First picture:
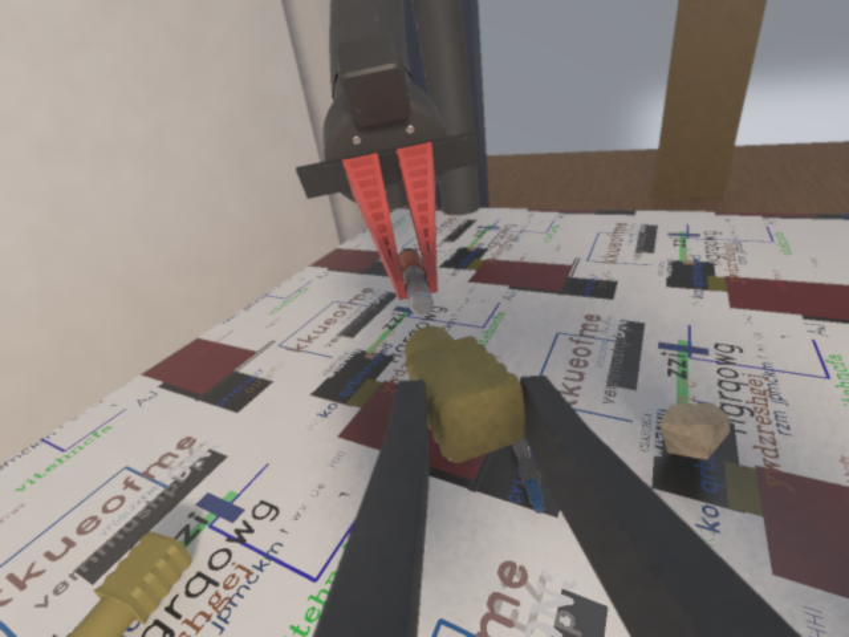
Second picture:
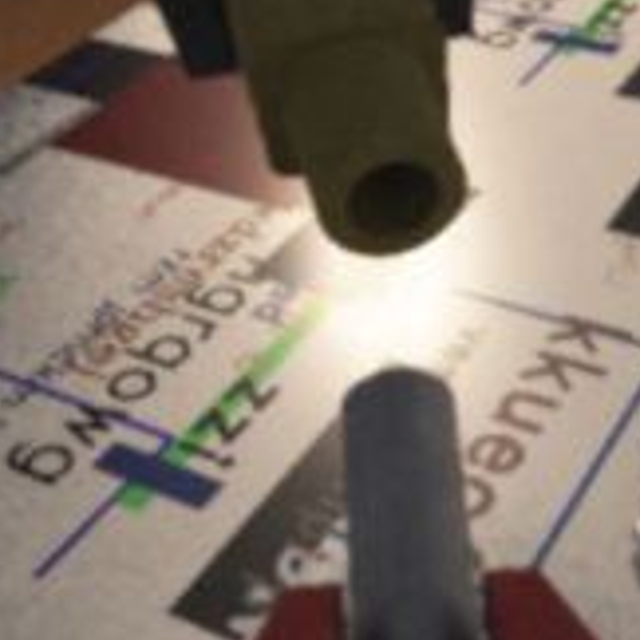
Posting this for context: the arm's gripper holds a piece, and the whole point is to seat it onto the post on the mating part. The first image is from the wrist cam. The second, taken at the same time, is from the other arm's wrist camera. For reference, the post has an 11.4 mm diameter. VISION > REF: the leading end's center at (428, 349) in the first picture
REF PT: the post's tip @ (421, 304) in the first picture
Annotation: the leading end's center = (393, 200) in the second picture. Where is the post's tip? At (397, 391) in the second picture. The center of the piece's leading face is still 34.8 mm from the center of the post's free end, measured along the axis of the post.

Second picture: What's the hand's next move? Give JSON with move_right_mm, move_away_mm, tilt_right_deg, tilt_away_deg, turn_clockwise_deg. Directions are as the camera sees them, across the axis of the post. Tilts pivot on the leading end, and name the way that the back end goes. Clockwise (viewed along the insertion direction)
{"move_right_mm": -1.3, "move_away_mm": -7.8, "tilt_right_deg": 11, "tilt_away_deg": -3, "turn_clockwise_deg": 0}
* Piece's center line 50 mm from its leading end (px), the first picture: (480, 416)
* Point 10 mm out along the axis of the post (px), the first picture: (423, 310)
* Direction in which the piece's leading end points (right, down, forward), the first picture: [-0.28, -0.31, 0.91]
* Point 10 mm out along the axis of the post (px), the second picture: (391, 314)
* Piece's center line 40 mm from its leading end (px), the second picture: (324, 21)
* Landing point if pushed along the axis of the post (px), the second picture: (413, 433)
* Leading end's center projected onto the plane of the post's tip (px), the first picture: (421, 320)
